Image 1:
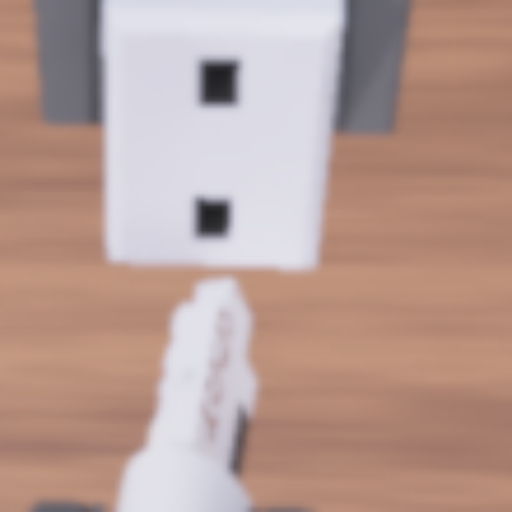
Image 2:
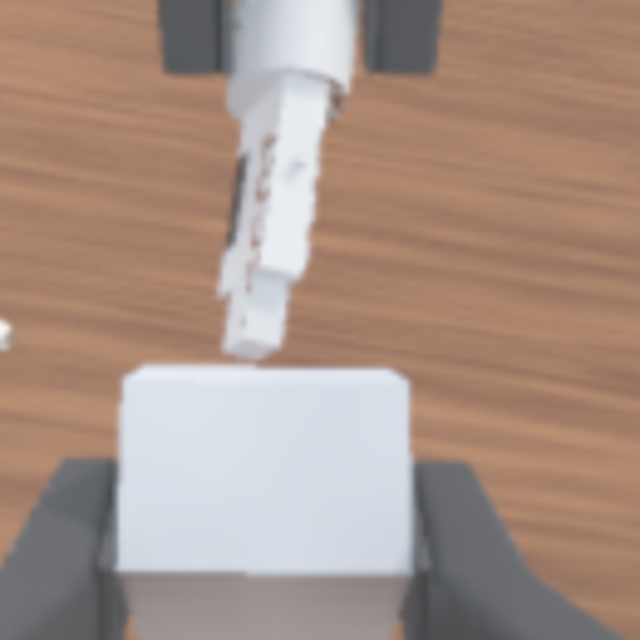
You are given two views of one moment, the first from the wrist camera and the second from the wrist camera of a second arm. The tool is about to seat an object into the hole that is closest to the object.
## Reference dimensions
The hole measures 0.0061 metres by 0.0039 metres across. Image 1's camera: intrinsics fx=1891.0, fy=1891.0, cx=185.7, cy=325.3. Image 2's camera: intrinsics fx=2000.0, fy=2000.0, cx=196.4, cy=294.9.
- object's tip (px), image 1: (225,300)
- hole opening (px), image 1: (212,218)
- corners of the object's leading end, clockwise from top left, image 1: (199,282), (233,278), (251,317), (217,322)
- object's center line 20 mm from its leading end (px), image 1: (195,461)
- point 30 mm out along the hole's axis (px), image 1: (208,460)
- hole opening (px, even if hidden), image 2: (266,452)
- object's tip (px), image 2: (251,349)
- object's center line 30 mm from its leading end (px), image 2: (293,47)
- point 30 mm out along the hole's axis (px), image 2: (268,137)
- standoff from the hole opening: 10 mm
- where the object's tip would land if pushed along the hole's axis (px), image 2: (250,455)
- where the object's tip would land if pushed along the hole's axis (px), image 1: (226,227)
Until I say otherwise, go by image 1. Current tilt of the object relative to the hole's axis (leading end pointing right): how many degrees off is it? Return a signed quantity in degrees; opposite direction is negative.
7
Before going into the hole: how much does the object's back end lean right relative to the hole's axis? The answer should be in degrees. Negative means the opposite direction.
-7
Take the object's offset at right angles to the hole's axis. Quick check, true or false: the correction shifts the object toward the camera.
True
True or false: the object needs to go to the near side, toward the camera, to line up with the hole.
True
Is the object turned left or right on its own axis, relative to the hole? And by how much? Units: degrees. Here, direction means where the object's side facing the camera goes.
Hard to tell from this view: somewhere between 33° left and 5° left. I'd look again from closer, or from another side.
